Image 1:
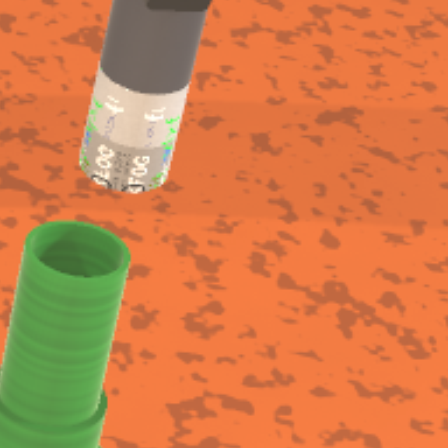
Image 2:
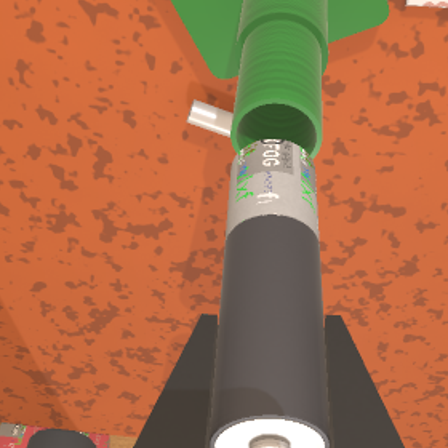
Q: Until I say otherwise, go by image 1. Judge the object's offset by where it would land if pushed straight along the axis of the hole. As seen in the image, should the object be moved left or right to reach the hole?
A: Left
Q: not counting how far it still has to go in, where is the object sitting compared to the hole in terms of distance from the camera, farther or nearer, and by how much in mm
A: farther, 2 mm
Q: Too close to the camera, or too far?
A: Too far.
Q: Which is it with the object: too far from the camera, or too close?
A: Too far from the camera, 2 mm.
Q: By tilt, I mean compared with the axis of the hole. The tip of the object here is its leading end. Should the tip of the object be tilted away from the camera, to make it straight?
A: No
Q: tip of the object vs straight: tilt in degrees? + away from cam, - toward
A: +2°
